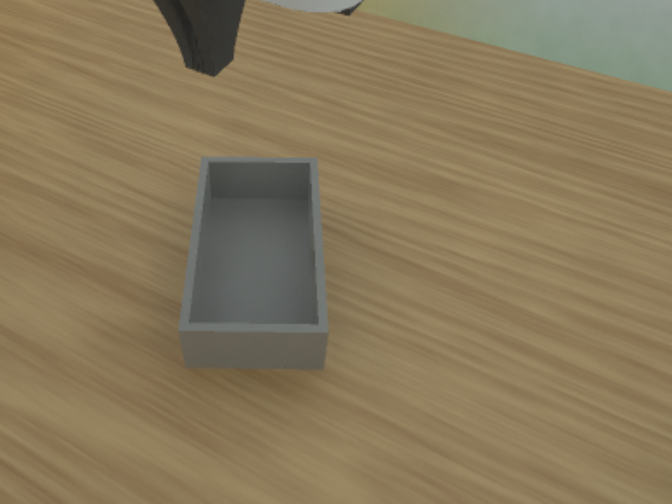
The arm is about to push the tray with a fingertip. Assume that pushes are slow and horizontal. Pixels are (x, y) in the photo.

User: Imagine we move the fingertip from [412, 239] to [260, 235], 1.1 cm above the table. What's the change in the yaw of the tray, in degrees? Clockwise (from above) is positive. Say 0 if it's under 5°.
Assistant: -24
